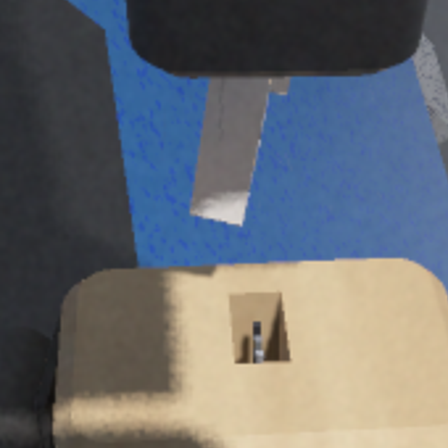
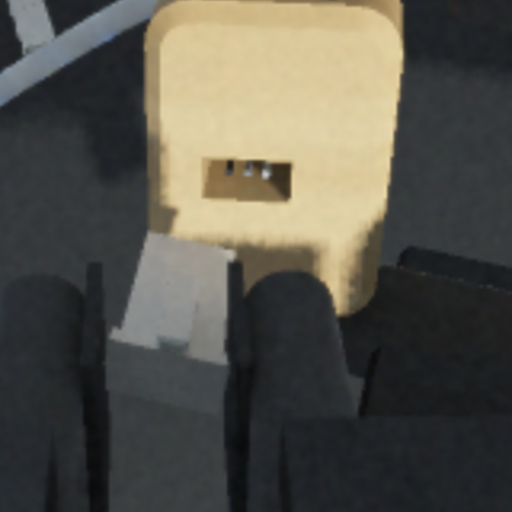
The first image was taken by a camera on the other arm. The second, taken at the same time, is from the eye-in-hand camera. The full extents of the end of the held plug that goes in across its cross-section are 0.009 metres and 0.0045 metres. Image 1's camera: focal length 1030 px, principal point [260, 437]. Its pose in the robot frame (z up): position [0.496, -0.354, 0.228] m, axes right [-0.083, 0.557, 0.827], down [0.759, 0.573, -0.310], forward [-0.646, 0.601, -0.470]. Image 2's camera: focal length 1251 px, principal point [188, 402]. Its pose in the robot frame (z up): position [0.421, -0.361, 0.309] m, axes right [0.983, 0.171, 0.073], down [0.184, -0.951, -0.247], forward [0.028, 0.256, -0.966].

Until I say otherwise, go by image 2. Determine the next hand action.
Swing the held plug's rear end 9.1° further from the camera, pivoting on its tip. Roll it 11.4° anticlockwise, as seen from its rear end. Shift the held plug 4.6 mm to the right and 3.6 mm nearer to the camera. Then push it straight in.
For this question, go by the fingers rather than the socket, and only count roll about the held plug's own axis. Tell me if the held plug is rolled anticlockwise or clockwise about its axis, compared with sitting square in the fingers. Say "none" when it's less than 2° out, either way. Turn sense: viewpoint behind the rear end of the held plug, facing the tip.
Clockwise
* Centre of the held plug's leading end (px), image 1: [223, 190]
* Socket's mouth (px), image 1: [258, 326]
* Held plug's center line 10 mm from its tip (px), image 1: [240, 89]
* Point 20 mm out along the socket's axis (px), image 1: [261, 136]
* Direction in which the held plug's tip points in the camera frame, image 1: [-0.17, 0.63, 0.75]
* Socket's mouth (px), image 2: [246, 180]
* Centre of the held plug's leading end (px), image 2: [187, 259]
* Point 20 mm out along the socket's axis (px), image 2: [229, 287]
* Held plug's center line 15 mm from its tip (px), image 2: [173, 327]
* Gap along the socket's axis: 11.5 mm
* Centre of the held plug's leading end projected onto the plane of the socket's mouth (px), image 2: [199, 201]
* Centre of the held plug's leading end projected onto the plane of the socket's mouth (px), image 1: [224, 292]
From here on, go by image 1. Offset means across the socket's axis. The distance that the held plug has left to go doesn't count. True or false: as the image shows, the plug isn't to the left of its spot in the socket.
False
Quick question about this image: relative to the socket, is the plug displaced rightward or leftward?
It's displaced leftward.
